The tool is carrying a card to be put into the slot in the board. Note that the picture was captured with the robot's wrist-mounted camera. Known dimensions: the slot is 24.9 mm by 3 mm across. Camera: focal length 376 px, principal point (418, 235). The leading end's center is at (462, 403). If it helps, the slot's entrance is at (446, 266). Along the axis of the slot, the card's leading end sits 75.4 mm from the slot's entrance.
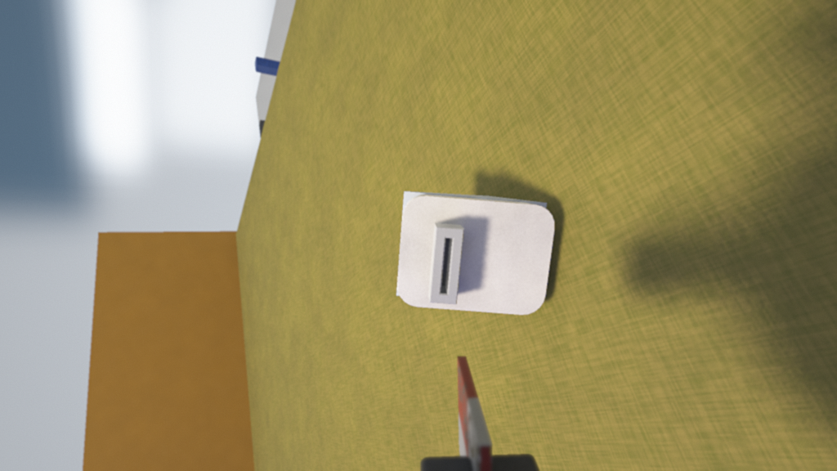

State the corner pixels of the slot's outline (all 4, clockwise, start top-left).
(445, 238), (452, 238), (447, 294), (440, 293)
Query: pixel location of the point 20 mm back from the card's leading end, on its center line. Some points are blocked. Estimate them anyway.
(474, 461)
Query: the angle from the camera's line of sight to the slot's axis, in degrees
14.1 deg
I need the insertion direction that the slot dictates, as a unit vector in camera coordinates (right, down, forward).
[0.00, -0.15, 0.99]
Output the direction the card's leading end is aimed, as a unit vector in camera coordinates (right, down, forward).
[0.00, -0.11, 0.99]
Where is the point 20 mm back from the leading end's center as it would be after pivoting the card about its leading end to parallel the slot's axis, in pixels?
(474, 465)
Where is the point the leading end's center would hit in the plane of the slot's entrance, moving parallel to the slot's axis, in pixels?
(442, 301)
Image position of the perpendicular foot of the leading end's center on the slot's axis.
(470, 340)
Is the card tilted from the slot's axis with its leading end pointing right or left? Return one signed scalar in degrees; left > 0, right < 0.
+0.6
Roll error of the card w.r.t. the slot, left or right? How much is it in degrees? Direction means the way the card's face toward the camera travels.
Left, 6.5 deg
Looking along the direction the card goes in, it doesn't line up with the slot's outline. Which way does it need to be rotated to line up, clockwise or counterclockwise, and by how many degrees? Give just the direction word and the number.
clockwise 6.5
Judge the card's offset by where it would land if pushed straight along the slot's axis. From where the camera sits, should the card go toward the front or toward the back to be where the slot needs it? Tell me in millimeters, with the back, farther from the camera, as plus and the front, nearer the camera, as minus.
-15 mm
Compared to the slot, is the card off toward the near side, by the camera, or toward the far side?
Toward the far side, 15 mm.
